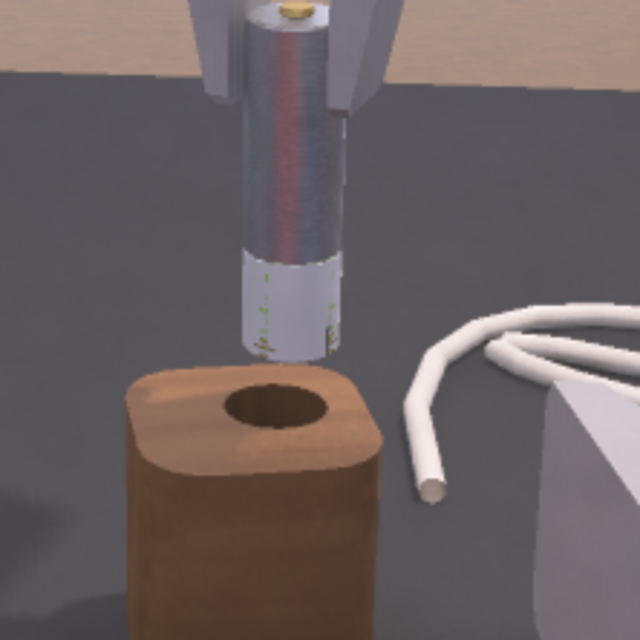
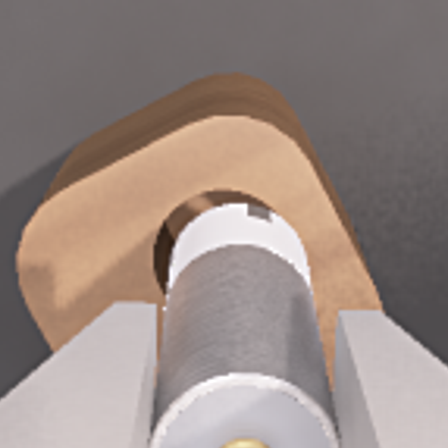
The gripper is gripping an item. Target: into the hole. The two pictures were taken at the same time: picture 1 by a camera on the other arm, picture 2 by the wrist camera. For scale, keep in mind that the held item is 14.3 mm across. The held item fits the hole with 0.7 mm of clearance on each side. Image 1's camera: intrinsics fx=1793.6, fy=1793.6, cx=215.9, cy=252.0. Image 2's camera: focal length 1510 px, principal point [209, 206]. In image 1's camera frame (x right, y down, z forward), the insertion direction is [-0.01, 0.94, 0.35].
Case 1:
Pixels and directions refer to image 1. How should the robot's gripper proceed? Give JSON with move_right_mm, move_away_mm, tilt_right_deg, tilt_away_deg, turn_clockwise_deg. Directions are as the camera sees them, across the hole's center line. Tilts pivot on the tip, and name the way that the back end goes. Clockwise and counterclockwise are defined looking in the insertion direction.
{"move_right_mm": -1.9, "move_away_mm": -0.8, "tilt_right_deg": 1, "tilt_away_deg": 2, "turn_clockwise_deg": 0}
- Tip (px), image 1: [290, 343]
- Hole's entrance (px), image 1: [275, 405]
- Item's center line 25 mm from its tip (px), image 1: [293, 185]
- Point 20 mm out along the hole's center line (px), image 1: [279, 281]
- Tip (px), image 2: [238, 269]
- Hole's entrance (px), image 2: [223, 258]
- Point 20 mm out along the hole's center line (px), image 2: [222, 307]
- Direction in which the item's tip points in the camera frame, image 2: [0.01, -0.25, 0.97]
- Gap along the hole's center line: 9.9 mm
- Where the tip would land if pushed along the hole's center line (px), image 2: [237, 246]
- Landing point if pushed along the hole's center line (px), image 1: [288, 403]
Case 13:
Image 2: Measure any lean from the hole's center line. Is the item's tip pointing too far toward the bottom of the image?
No
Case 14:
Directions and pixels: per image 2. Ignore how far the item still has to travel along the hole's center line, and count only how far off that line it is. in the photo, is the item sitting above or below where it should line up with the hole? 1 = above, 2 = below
1
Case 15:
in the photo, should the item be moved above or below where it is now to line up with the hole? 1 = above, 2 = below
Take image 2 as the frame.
2
